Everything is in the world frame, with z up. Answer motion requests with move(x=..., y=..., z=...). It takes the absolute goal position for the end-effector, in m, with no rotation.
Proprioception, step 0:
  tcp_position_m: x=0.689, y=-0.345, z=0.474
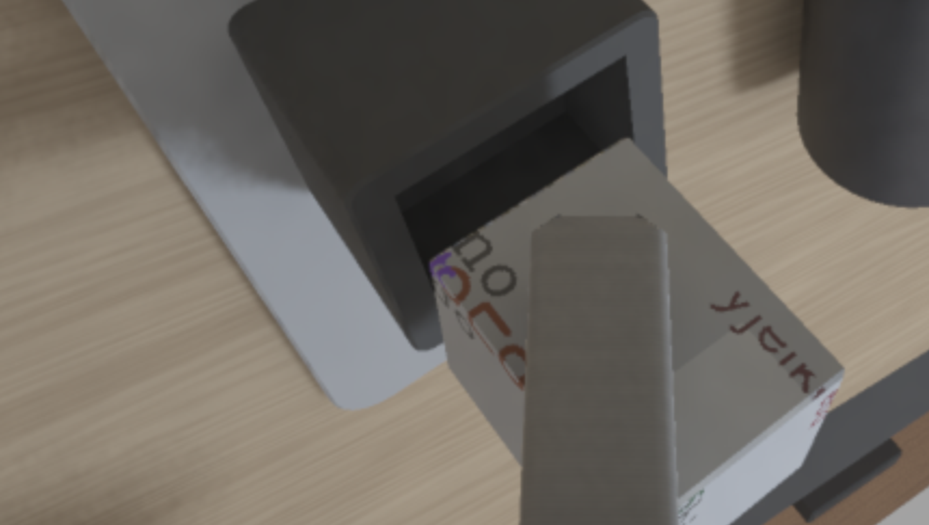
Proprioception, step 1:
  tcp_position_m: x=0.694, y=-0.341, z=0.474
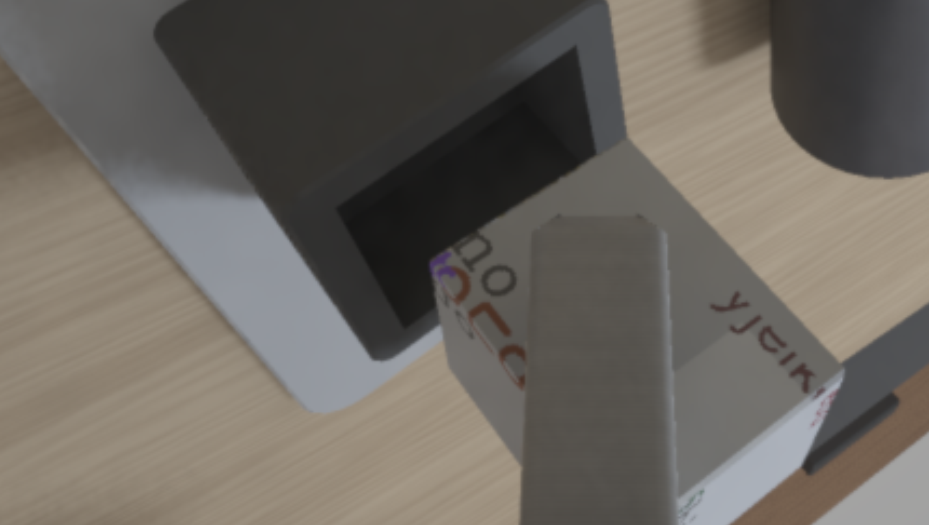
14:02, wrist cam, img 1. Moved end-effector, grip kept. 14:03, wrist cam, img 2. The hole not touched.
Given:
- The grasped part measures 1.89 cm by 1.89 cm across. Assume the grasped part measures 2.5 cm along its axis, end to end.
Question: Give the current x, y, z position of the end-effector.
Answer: x=0.694, y=-0.341, z=0.474
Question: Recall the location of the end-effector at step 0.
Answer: x=0.689, y=-0.345, z=0.474
